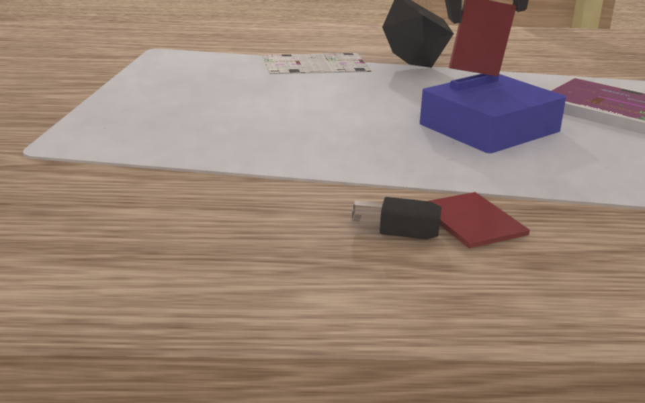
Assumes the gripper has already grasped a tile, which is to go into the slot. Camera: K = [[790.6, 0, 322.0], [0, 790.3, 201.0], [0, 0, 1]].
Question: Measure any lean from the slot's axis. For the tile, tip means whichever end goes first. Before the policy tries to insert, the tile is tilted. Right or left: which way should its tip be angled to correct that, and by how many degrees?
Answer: Right, 7 degrees
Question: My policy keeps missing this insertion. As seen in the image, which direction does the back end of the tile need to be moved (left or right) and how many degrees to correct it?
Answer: Left, 7 degrees
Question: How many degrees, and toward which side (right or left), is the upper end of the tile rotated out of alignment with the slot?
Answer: 7° to the right
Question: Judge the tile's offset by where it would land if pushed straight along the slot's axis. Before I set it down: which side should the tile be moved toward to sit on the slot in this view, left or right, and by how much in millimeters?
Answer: Right, 2 millimeters
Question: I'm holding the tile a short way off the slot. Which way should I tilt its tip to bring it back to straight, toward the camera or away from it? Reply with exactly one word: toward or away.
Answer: away
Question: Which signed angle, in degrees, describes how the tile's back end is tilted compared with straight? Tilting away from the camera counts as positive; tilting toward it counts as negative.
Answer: +11°
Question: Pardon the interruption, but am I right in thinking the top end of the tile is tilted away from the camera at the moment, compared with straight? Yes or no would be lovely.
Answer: Yes
